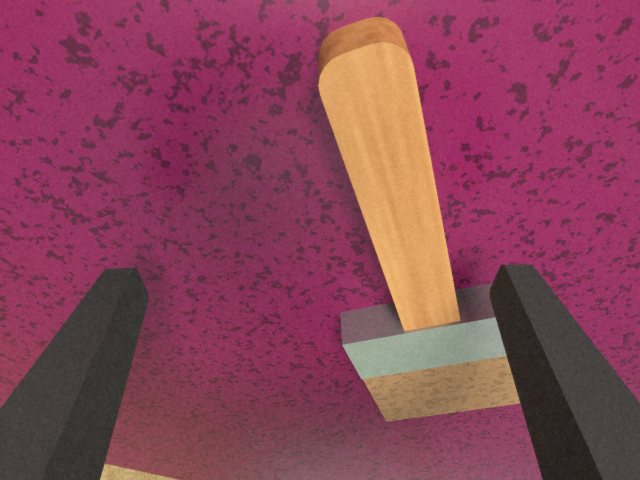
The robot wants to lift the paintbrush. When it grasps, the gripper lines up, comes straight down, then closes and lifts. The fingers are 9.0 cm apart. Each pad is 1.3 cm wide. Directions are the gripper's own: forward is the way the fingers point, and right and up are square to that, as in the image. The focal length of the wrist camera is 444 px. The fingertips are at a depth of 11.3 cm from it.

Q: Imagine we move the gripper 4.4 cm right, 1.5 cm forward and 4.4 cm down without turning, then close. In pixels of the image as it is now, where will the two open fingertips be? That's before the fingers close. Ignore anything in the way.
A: (315, 325) and (573, 323)

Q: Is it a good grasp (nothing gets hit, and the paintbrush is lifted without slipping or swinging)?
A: Yes

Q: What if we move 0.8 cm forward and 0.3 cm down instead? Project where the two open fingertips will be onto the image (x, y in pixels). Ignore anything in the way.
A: (153, 263) and (484, 260)

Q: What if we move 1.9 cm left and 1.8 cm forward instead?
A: (93, 232) and (411, 229)

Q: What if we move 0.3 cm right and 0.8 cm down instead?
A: (163, 299) and (498, 296)

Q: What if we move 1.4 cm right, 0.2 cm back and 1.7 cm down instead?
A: (209, 324) and (530, 321)
